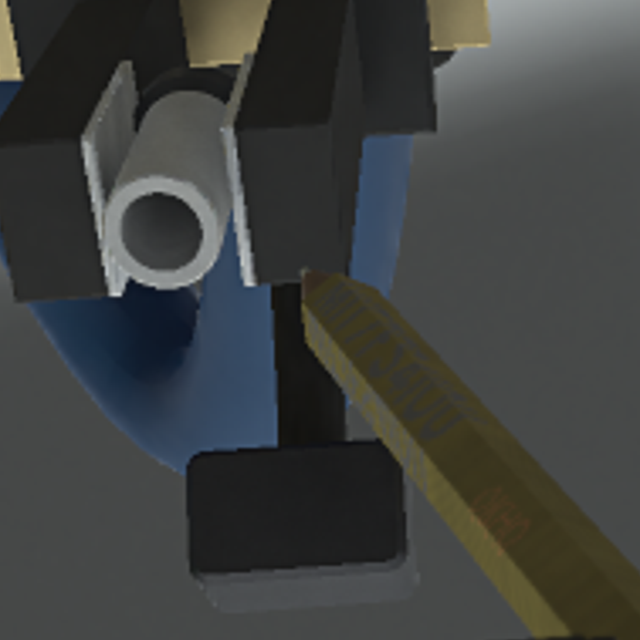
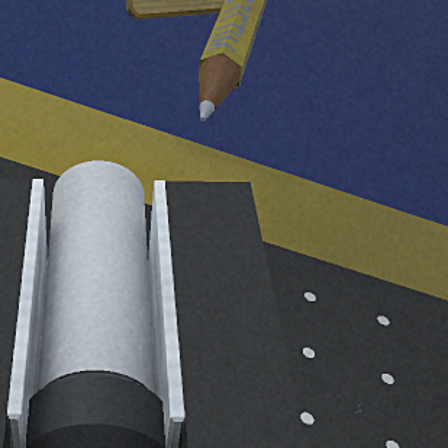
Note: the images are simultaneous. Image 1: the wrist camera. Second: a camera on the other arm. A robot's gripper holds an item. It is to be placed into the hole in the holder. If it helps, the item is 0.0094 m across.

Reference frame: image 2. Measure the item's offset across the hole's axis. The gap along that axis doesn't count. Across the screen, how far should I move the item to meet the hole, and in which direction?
18.4 mm to the left
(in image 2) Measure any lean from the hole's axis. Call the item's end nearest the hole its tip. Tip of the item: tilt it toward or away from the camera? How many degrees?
Away, 3°
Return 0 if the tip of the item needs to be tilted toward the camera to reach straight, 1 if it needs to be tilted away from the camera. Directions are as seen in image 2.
1
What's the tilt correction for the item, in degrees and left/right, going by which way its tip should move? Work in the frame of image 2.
17° right
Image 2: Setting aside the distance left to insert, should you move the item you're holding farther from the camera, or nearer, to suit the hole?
Nearer
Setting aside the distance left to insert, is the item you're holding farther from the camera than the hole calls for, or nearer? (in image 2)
Farther
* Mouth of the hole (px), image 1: (161,232)
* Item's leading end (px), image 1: (304,272)
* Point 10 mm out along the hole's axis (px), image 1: (152,258)
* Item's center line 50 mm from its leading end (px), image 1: (433,423)
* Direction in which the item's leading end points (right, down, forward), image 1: [-0.37, -0.46, 0.81]
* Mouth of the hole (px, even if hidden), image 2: (98,195)
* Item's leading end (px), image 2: (202,119)
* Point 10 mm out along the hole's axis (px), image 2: (99,156)
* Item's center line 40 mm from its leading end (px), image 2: (240,18)
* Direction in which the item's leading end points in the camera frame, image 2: [-0.31, 0.64, -0.70]
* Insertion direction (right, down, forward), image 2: [-0.02, 0.68, -0.73]
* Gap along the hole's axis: 23.1 mm
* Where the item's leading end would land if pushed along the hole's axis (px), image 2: (215,203)
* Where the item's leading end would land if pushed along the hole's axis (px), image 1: (314,210)
